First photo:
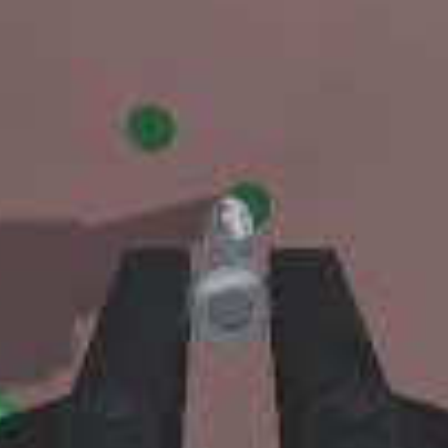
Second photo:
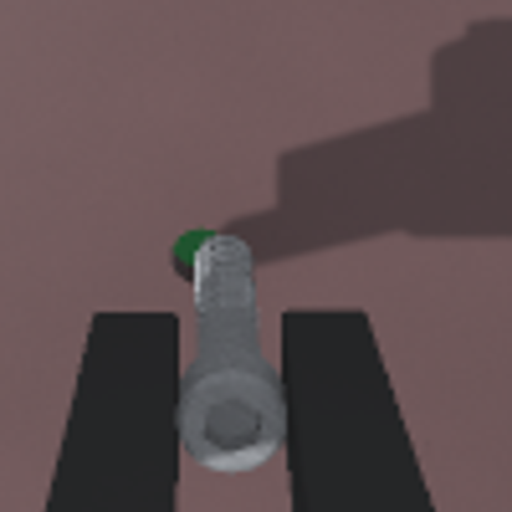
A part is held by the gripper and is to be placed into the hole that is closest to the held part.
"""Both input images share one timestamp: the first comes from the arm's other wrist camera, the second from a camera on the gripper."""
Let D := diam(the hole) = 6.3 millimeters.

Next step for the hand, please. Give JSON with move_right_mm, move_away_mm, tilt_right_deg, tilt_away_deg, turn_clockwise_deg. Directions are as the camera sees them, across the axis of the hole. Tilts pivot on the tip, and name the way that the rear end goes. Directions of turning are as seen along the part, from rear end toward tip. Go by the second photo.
{"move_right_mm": -2.4, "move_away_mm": 1.0, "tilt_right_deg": 0, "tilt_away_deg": 0, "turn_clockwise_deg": 0}
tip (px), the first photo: (229, 219)
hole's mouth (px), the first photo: (247, 205)
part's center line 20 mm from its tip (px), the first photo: (229, 263)
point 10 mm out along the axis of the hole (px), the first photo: (248, 225)
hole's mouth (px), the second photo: (200, 257)
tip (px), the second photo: (223, 259)
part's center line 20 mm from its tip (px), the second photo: (227, 338)
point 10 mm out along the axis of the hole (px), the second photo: (201, 293)
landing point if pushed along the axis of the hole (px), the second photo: (223, 247)
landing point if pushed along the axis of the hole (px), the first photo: (229, 212)
